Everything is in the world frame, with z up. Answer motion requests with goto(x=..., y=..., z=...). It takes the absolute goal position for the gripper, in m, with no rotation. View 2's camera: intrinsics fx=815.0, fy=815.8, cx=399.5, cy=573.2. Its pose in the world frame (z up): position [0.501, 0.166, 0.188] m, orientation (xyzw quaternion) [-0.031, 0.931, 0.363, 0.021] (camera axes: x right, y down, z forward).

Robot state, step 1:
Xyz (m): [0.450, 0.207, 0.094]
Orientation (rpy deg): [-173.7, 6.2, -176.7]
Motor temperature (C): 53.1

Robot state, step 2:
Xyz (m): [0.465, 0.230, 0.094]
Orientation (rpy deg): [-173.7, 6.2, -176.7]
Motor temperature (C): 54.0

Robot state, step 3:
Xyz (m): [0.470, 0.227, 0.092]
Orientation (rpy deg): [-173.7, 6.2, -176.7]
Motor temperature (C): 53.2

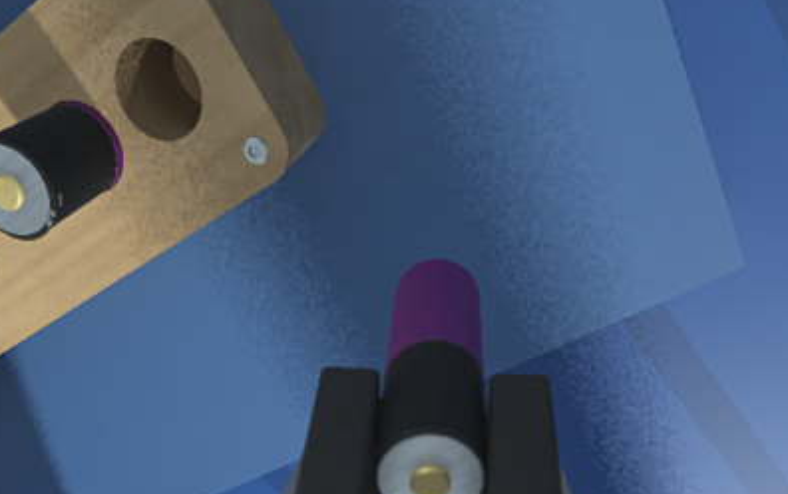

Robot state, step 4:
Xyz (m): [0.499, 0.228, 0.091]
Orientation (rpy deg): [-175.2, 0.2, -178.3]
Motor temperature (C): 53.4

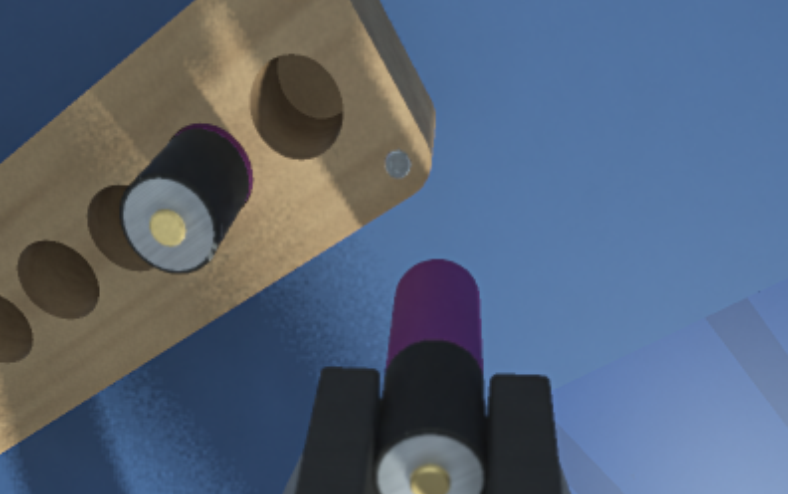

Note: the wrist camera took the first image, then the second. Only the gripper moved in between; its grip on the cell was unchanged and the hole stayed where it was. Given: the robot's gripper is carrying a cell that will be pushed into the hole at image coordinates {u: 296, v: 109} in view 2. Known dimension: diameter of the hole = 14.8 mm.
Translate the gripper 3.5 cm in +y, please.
goto(x=0.499, y=0.263, z=0.091)
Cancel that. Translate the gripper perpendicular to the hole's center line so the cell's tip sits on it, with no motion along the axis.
goto(x=0.523, y=0.203, z=0.091)
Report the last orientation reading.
[-175.2, 0.2, -178.3]
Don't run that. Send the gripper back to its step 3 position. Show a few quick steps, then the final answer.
Now at [0.499, 0.228, 0.091]
Move by [-0.029, -0.001, 0.001]
x: 0.499 - 0.029 = 0.470
y: 0.228 - 0.001 = 0.227
z: 0.091 + 0.001 = 0.092
Final answer: goto(x=0.470, y=0.227, z=0.092)
